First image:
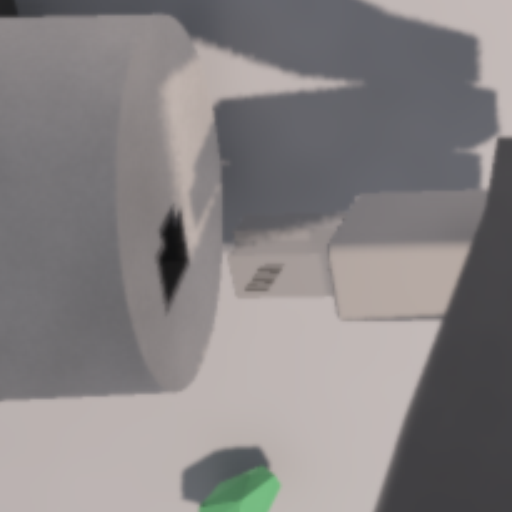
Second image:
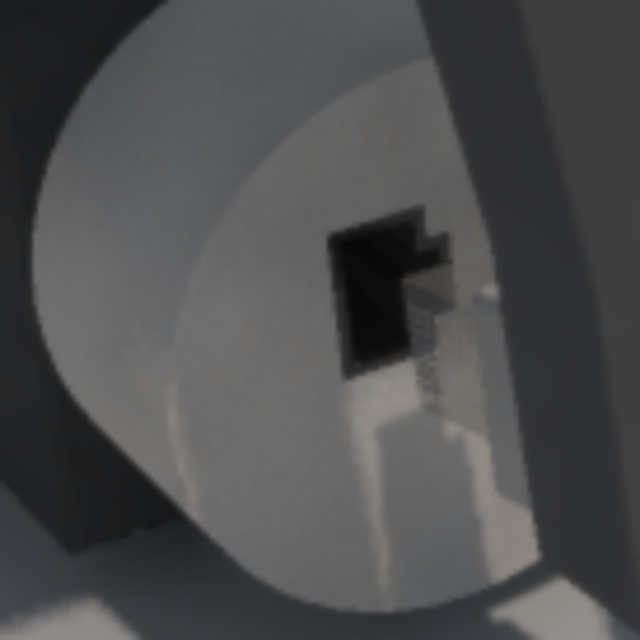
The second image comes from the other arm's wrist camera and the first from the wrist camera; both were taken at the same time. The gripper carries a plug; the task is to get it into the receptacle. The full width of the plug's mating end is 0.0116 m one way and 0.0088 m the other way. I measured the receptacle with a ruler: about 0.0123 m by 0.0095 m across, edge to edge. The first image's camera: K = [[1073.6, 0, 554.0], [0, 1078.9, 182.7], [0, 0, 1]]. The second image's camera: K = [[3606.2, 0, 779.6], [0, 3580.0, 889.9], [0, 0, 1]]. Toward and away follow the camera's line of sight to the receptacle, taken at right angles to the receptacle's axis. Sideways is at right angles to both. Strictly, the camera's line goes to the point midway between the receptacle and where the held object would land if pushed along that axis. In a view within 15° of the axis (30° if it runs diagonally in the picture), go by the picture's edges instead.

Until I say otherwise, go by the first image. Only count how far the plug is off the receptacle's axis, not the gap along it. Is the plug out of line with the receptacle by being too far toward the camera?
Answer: Yes

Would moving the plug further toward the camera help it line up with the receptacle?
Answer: No

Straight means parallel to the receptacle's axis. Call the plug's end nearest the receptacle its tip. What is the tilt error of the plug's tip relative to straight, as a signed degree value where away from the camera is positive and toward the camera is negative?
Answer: +10°
